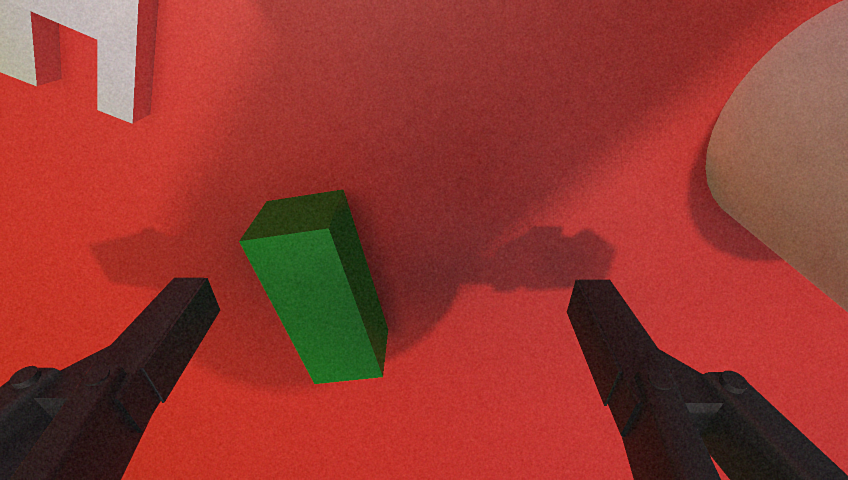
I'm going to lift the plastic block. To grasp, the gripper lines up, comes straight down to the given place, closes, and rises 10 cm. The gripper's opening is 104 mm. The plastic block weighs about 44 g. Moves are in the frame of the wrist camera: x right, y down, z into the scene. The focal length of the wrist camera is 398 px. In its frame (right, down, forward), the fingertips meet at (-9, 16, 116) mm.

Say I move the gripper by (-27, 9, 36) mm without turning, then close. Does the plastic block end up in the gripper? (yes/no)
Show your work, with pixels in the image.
Open fingertips: (194, 305) and (465, 306)
Their height above the table: 11 mm
Way in: clear.
The fingers overlap it by 14 mm from their tips.
Width at the pads: 29 mm
Once gripped, the pads press on it about 5° from head-on.
Weight: about 44 g
Center of mass: (327, 293), 8 mm horizontally from the middle of where it's gripped
The pads can hold that.
Answer: yes

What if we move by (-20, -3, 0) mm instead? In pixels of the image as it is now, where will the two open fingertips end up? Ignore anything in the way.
(146, 285) and (501, 287)

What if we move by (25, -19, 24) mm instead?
(322, 231) and (617, 232)

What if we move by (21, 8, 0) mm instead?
(285, 320) and (642, 322)
